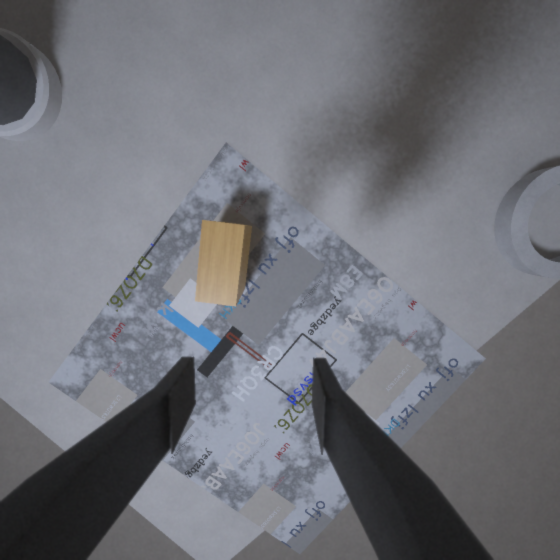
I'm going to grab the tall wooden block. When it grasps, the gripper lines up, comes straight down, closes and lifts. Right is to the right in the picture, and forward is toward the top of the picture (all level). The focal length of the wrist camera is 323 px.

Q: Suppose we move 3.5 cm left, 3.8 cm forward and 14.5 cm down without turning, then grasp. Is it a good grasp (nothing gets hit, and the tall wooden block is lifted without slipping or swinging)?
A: Yes.
